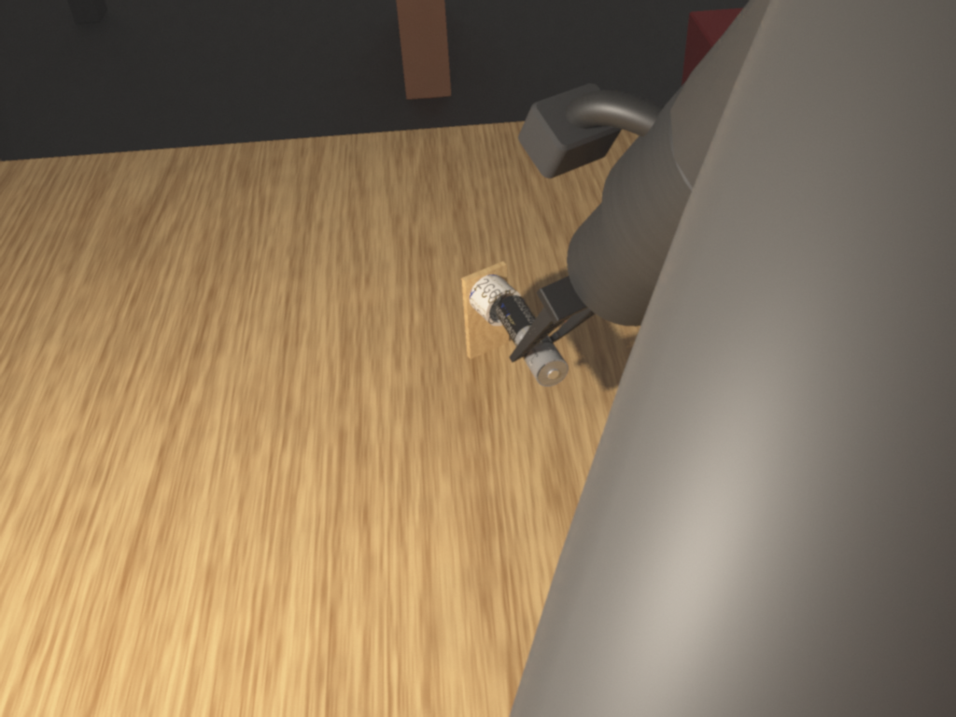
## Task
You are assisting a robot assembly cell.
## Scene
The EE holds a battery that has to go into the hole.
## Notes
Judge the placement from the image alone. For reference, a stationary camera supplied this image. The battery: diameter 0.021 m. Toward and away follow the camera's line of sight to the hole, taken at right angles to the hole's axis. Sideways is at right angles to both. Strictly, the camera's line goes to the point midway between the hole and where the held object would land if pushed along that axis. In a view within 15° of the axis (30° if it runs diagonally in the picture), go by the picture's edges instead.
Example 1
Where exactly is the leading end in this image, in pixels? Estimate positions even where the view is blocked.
(510, 308)
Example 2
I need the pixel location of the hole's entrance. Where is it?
(503, 308)
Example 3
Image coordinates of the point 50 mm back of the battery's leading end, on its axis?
(540, 353)
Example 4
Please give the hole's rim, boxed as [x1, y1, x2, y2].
[489, 292, 518, 322]
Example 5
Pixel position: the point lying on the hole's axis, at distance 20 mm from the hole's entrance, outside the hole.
(520, 323)
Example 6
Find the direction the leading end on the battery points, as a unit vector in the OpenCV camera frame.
[-0.34, -0.61, 0.72]
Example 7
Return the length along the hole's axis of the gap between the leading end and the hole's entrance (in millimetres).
9 mm
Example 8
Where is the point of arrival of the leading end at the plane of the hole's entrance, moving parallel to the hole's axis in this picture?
(503, 301)
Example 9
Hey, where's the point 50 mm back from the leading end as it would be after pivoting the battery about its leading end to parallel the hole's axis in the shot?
(555, 348)
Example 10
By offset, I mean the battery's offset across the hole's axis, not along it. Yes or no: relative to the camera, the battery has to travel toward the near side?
No
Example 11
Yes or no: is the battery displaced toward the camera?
Yes
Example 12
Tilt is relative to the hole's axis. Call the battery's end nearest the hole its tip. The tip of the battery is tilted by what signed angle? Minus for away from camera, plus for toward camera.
-7.4°
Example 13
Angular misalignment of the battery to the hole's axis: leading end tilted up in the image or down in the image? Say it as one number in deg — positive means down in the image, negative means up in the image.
-9.7
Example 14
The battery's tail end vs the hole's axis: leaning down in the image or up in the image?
Down
